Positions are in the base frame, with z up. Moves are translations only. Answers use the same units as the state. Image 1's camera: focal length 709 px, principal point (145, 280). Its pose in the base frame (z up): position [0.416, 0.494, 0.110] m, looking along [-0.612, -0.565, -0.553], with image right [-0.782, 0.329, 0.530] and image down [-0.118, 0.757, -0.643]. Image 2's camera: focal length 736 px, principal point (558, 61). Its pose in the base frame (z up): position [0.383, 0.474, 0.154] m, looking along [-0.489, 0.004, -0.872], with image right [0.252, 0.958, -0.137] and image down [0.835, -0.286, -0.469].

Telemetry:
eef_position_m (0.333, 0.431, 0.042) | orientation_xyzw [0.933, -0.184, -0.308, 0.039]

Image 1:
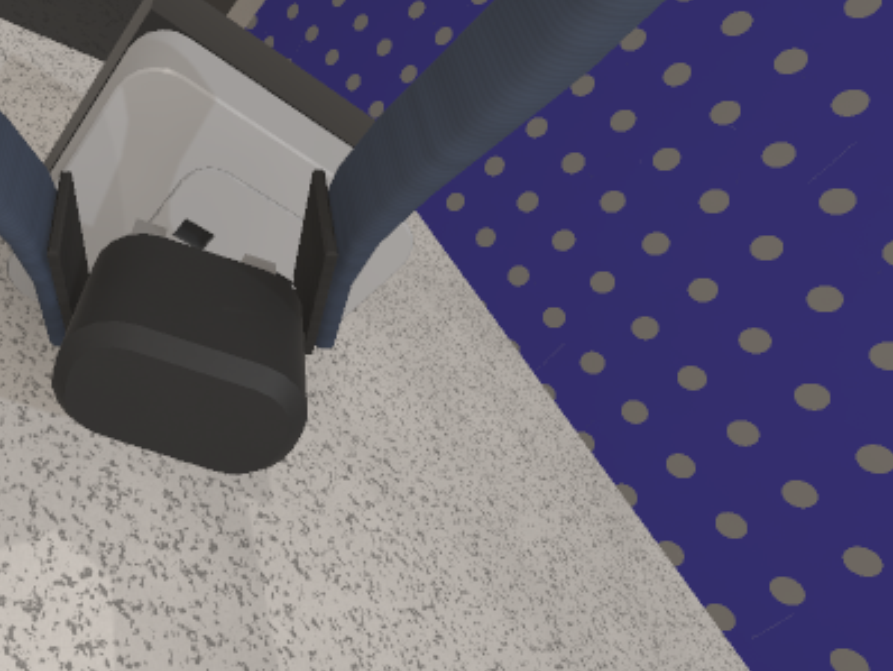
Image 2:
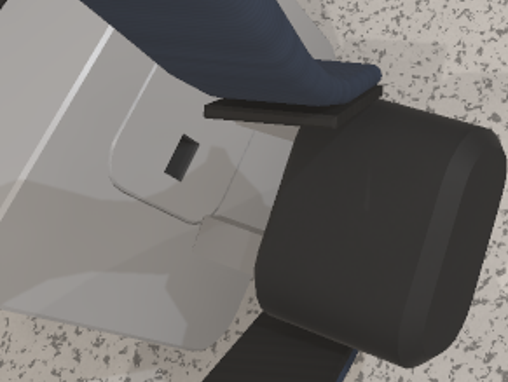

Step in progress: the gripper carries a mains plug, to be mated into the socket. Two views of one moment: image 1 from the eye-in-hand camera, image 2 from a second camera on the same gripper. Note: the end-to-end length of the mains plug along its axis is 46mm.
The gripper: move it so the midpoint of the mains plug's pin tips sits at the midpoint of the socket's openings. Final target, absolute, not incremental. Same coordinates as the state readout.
(0.315, 0.424, 0.035)
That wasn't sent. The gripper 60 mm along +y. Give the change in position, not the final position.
(0.000, 0.060, 0.000)
